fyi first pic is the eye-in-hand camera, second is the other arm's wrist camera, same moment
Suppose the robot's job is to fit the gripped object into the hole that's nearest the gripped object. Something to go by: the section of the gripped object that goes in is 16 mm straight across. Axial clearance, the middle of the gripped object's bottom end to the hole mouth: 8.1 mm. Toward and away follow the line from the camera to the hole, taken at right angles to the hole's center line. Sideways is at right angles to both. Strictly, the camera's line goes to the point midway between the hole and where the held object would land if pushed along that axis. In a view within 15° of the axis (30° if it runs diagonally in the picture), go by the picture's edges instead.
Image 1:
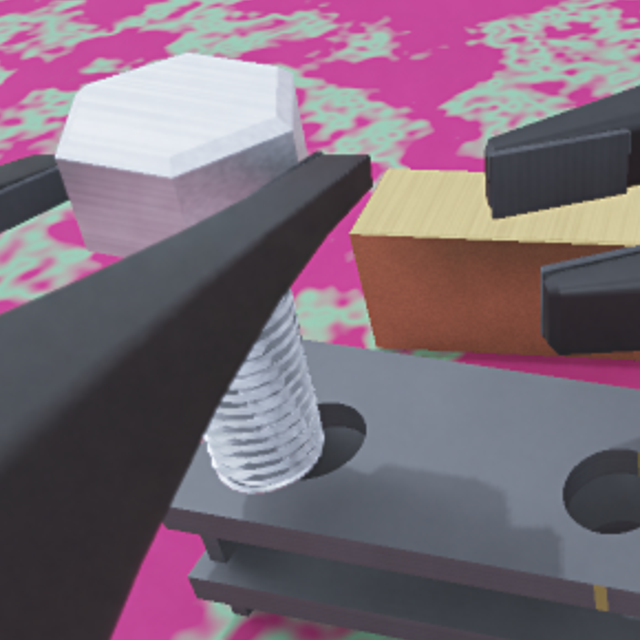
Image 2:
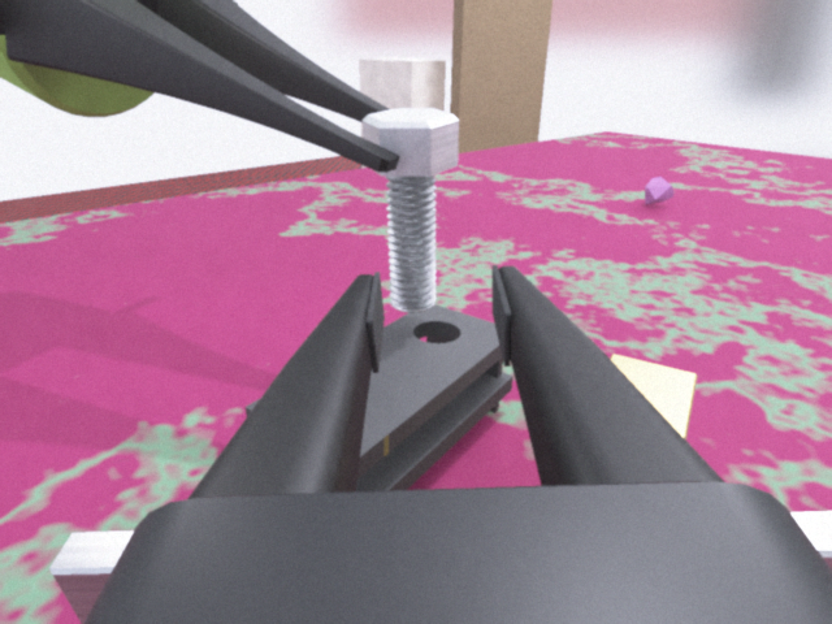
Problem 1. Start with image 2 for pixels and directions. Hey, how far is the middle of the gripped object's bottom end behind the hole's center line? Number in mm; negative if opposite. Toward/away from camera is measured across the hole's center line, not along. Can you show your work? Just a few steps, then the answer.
Image 2: tip at (413, 302), hole at (436, 331)
Image 1: tip at (270, 454), hole at (315, 439)
Let g be the gap along the axis, d the offset away from image 2's camera, and s the offset to the right in image 2
s ≈ -8.4 mm
In image 2 it looks 9.7 mm out along the axis: 0.88 g + 0.47 d + 0.01 s = 9.7
In image 1 it looks -6.5 mm across the axis (right is positive): -1.0 d + 0.1 s = -6.5
Solving: g = 8.1 mm, d = 5.7 mm
=> +5.7
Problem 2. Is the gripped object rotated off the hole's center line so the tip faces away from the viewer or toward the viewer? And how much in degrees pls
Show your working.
Tip at (413, 302)
50 mm back along its center line: (410, 158)
If it were straight, that would be at (414, 156)
The difference has a component of 1.6 px toward the viewer
At about 0.6 px/mm, that's 1.6 / 0.6 = 2.7 mm
Its top leans asin(2.7 / 50) = 3° that way, so its tip points away from the viewer
=> 3° away
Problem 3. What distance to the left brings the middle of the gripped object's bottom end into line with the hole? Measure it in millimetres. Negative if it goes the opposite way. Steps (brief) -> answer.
Tip at (413, 302), hole at (436, 331)
Gap along the axis ≈ 8.1 mm
Pushed straight in, it lands at (412, 323)
Its miss has a component of 24.2 px to the left
Scale that way ≈ 2.87 px/mm
Offset = 24.2 / 2.87 = 8.4 mm
=> -8.4
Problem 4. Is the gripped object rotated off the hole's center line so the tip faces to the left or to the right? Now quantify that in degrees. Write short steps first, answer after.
Tip at (413, 302)
50 mm back along its center line: (410, 158)
If it were straight, that would be at (414, 156)
The difference has a component of 3.8 px to the left
At about 3.25 px/mm, that's 3.8 / 3.25 = 1.2 mm
Its top leans asin(1.2 / 50) = 1° that way, so its tip points to the right
=> 1° right
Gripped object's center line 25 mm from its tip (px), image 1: (239, 333)
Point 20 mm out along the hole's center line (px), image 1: (288, 351)
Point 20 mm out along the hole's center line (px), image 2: (438, 278)
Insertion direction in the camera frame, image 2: [0.00, 0.91, 0.42]
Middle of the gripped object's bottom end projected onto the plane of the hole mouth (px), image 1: (282, 489)
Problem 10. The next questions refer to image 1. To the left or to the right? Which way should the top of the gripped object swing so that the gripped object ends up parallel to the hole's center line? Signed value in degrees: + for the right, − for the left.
-3
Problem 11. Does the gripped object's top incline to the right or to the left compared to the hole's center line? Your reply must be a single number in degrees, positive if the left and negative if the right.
-3
